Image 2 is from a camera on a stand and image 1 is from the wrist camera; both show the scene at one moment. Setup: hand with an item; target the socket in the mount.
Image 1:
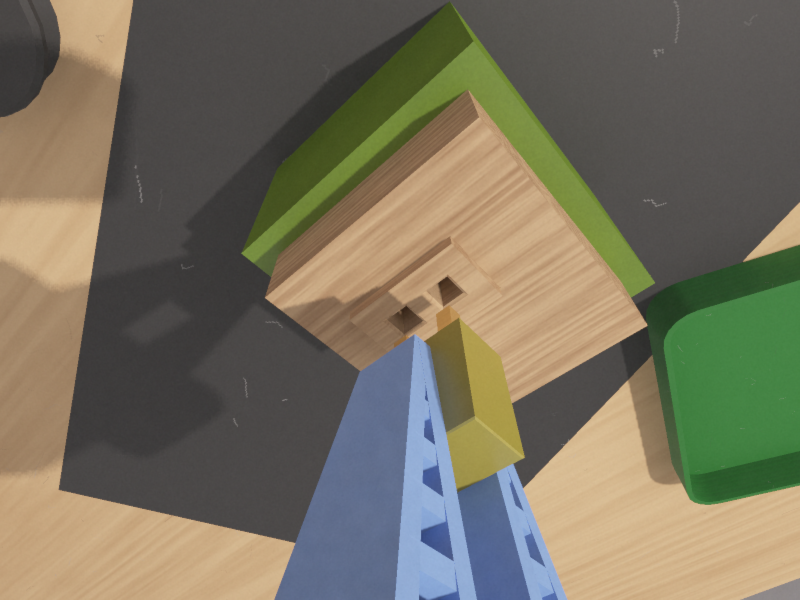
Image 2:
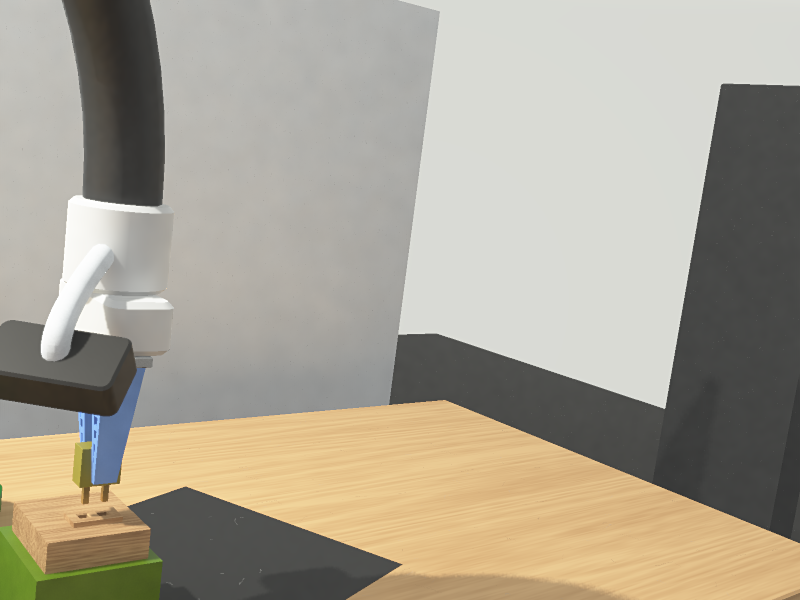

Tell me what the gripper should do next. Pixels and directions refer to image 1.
It's lined up and straight, so push it straight in.
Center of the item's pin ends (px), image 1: [426, 329]
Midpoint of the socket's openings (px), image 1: [424, 308]
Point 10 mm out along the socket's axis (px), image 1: [427, 336]
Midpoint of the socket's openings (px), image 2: [93, 514]
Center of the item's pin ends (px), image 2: [94, 501]
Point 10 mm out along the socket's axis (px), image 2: [94, 498]
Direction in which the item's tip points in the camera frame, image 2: [-0.13, 0.98, 0.15]
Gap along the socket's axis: 8 mm
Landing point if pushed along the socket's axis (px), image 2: [93, 514]
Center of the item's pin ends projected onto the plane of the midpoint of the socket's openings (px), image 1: [424, 306]
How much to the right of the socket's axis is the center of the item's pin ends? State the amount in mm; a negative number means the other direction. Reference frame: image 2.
0
